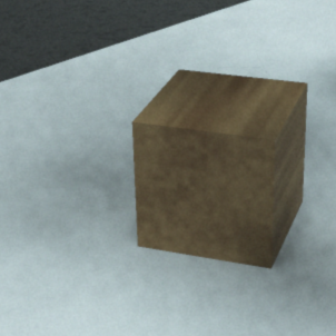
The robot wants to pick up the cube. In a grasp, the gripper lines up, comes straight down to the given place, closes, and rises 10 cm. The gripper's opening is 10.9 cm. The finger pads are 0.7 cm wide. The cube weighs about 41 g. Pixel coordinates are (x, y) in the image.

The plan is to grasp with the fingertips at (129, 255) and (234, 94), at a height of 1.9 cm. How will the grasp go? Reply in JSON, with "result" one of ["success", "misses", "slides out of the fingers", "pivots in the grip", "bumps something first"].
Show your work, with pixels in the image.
Way in: clear.
The fingers overlap it by 2.2 cm from their tips.
Width at the pads: 4.0 cm
Once gripped, the pads press on it head-on.
Weight: about 41 g
Center of mass: (223, 164), 1.1 cm horizontally from the middle of where it's gripped
The pads can hold that.
Answer: {"result": "success"}
